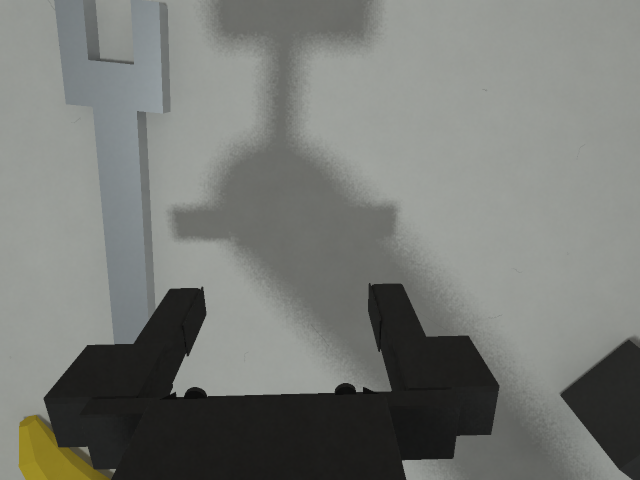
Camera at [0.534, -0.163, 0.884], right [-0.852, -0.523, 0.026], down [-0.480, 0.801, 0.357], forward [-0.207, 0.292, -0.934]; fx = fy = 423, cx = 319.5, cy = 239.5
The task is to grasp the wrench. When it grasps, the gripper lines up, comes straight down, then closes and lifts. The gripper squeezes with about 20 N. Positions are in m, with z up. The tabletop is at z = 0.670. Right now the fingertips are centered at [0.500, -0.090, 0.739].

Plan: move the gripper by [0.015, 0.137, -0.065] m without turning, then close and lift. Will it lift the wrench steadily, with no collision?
No

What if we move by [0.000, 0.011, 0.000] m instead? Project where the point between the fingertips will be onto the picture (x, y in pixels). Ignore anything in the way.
[272, 320]

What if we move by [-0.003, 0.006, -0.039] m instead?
[288, 271]
